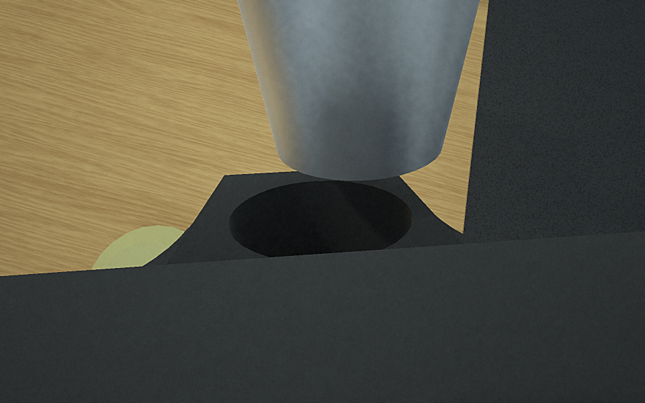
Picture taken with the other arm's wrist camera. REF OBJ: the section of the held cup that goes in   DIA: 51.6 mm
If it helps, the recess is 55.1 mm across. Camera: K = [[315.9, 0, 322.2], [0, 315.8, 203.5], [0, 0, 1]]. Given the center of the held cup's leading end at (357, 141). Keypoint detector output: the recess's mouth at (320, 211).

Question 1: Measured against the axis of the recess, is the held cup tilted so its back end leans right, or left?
Left
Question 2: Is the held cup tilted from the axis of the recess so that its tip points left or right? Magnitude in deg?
Right, 2°
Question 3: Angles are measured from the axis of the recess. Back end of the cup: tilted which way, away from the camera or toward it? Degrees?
Toward the camera, 10°
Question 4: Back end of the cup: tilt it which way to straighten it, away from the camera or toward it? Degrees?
Away from the camera, 10°
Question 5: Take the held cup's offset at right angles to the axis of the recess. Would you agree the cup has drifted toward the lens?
No
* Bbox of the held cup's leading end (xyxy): [277, 115, 442, 180]
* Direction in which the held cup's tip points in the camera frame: [0.07, 0.83, 0.55]
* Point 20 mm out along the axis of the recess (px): (317, 147)
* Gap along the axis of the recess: 18.5 mm
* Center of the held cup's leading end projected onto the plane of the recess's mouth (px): (356, 194)
